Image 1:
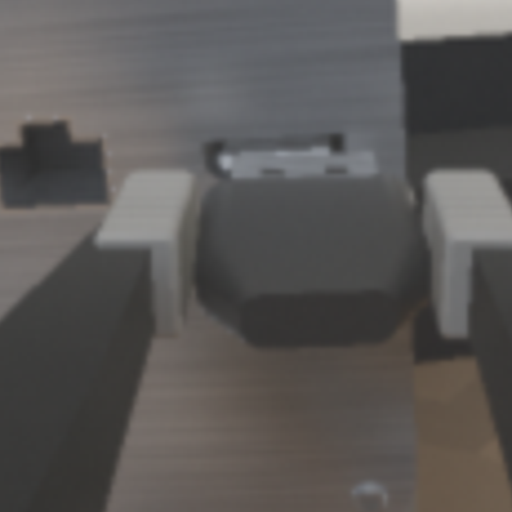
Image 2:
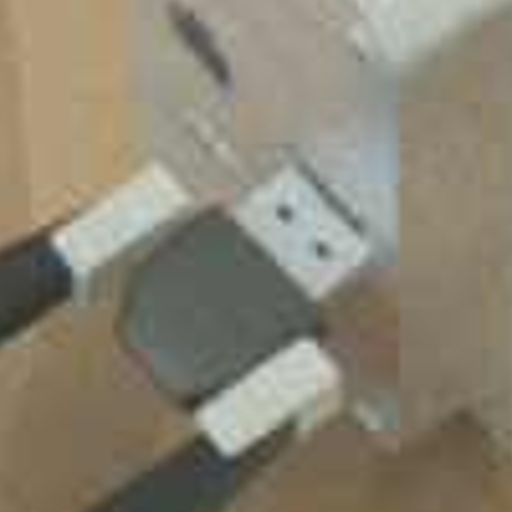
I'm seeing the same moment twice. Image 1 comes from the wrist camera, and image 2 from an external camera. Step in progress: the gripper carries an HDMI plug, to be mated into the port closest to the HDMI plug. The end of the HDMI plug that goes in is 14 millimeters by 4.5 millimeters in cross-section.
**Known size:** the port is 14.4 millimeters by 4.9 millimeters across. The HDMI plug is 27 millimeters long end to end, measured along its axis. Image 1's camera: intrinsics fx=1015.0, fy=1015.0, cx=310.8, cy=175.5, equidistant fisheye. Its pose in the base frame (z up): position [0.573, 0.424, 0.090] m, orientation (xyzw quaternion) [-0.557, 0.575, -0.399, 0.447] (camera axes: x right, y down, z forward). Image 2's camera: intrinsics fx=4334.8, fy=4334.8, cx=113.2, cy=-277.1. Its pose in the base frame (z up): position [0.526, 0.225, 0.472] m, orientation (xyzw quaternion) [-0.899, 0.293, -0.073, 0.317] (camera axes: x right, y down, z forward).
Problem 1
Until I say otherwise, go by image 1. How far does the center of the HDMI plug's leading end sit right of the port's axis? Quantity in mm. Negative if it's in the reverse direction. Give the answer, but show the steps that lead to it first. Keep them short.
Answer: Leading end at (302, 173), port at (275, 160)
Gap along the axis ≈ 0.8 mm
Pushed straight in, it lands at (302, 171)
Its miss has a component of 28.7 px right
Scale that way ≈ 9.87 px/mm
Offset = 28.7 / 9.87 = 2.9 mm
Answer: 2.9
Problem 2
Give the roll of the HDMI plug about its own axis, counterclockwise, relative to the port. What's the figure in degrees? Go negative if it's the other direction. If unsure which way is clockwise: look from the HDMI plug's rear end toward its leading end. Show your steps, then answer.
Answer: Across its leading end, its midline runs from (232, 175) to (371, 171)
Matched to the port, that would run from (233, 179) to (371, 167)
So it's rolled about 3° clockwise
Answer: -3
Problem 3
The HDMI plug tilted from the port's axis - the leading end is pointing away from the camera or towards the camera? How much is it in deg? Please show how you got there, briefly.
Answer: Leading end at (302, 173)
20 mm back along its center line: (313, 274)
If it were straight, that would be at (295, 242)
The difference has a component of 30.8 px away from the camera
At about 11.29 px/mm, that's 30.8 / 11.29 = 2.7 mm
Its rear end leans asin(2.7 / 20) = 8° that way, so its leading end points towards the camera
Answer: towards, 8 degrees
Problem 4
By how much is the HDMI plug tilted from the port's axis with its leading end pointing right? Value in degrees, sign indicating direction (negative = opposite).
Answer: -6
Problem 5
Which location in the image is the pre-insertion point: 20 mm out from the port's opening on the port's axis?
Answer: (262, 226)
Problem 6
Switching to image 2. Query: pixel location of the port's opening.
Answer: (325, 188)
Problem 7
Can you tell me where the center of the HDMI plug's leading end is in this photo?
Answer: (334, 214)
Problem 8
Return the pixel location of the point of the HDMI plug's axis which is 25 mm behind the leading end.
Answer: (162, 361)
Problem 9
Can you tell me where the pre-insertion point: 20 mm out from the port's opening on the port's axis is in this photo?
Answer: (177, 283)
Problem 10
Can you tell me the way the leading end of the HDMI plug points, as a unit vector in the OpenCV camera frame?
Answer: [0.76, -0.61, 0.22]
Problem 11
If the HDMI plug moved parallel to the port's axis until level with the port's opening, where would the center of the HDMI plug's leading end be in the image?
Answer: (340, 211)
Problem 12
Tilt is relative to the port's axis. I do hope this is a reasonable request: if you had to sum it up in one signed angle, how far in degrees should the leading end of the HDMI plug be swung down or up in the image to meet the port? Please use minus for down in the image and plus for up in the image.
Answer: -7°
